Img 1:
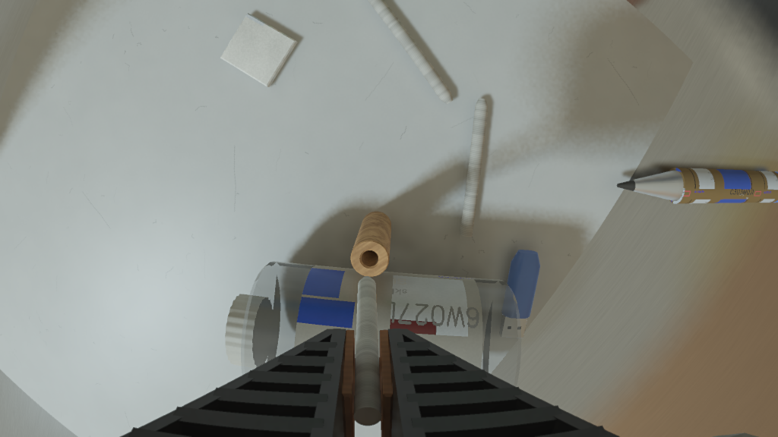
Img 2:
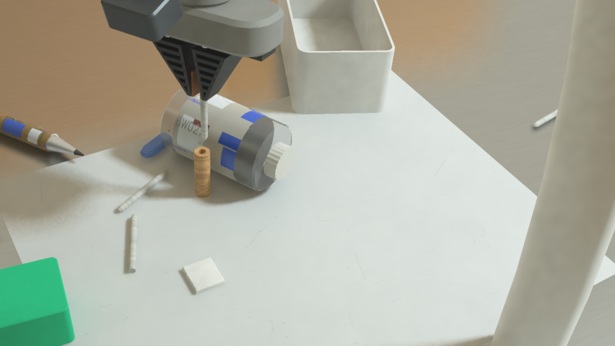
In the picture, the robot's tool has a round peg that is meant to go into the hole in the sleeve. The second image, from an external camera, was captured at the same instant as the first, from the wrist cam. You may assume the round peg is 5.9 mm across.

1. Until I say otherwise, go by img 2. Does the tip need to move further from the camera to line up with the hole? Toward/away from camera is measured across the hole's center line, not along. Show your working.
Img 2: tip at (204, 139), hole at (201, 151)
Img 1: tip at (366, 280), hole at (369, 258)
Let g be the gap along the axis, d the offset away from img 2's camera, and s the offset to the right in img 2
s ≈ 2.5 mm
In img 2 it looks 10.2 mm out along the axis: 0.77 g + 0.64 d = 10.2
In img 1 it looks 0.5 mm across the axis (right is positive): 0.71 d - 0.71 s = 0.5
Solving: g = 10.6 mm, d = 3.2 mm
=> No

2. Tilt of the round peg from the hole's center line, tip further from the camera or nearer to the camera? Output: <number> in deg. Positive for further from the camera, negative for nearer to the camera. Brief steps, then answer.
If it were straight, the round peg would be seen about 51° from end-on
It's seen about 59° from end-on
Its back end leans 59 - 51 = 8° further from the camera, so its tip points nearer to the camera
=> -8
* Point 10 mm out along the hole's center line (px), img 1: (367, 268)
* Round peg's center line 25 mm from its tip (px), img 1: (367, 321)
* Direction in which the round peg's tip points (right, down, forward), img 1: [-0.04, -0.32, 0.95]
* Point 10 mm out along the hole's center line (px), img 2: (201, 142)
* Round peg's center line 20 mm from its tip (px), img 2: (204, 118)
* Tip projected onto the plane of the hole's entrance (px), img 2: (204, 148)
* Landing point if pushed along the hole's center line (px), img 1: (369, 269)

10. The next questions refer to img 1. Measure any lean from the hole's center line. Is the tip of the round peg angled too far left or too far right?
Too far left

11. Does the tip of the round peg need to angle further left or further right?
Further right
